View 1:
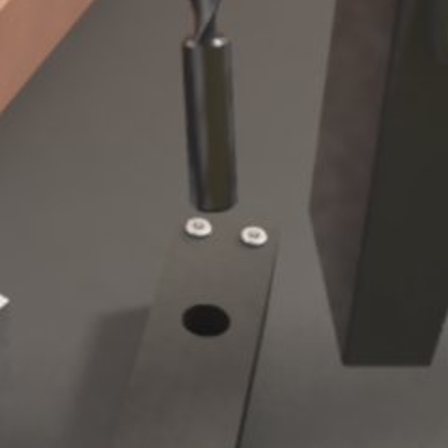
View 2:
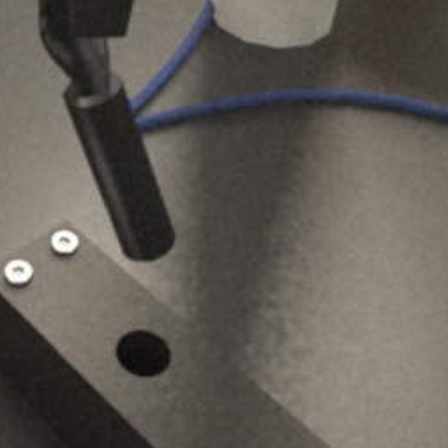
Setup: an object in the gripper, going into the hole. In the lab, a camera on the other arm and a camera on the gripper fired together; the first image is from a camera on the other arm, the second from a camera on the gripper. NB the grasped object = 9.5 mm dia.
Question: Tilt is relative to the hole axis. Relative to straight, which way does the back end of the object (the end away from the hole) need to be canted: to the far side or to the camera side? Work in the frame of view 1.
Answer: Camera side
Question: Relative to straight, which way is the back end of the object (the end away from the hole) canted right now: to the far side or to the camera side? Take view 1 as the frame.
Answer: Far side
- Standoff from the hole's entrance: 30.0 mm
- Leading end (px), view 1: (214, 206)
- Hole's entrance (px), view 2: (143, 353)
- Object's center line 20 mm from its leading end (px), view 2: (116, 155)
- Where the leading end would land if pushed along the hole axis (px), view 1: (201, 316)
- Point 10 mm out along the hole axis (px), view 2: (148, 320)
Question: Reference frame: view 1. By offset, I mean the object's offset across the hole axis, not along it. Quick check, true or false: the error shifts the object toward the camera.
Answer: False
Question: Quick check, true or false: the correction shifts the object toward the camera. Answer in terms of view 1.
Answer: True
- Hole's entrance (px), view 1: (206, 320)
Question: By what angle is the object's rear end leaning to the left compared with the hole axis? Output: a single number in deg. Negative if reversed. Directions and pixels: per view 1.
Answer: 9
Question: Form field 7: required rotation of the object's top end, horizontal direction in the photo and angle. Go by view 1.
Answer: Right, 9°
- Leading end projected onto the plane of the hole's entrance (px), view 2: (135, 352)
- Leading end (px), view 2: (149, 245)
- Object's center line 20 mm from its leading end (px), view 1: (209, 109)
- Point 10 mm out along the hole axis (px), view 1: (210, 285)
